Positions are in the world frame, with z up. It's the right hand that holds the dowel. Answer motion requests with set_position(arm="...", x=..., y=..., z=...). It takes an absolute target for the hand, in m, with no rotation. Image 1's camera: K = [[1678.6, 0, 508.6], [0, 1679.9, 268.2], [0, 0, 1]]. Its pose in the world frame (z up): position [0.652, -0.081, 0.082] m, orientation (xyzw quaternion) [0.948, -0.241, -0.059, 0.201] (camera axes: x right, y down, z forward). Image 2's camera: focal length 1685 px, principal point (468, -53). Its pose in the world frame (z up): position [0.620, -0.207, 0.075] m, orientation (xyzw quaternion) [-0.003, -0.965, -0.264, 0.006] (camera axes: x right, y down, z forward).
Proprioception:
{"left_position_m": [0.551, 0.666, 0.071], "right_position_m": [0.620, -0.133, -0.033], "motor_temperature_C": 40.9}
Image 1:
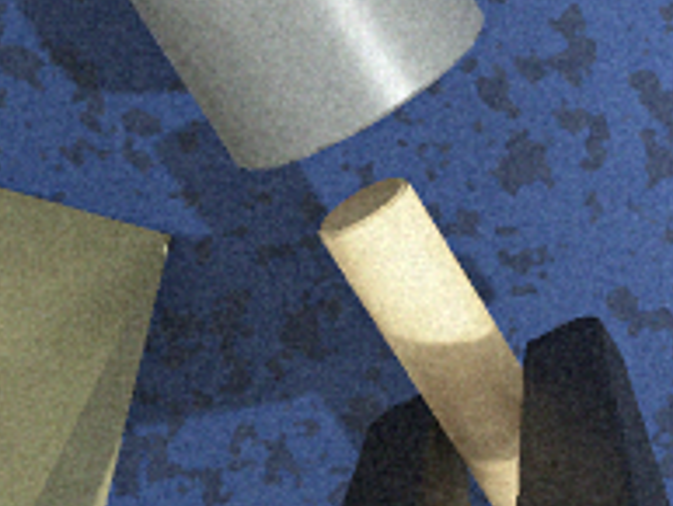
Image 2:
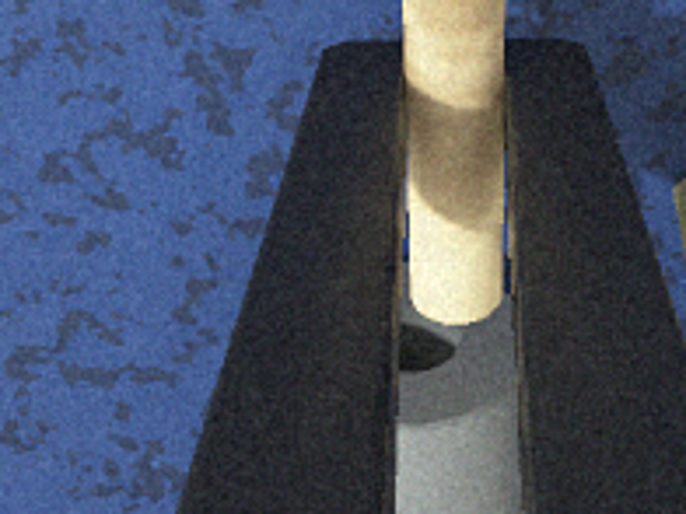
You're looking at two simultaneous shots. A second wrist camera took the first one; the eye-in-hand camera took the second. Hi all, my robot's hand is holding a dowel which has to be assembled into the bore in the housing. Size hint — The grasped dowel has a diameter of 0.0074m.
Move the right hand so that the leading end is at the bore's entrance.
set_position(arm="right", x=0.624, y=-0.126, z=-0.035)
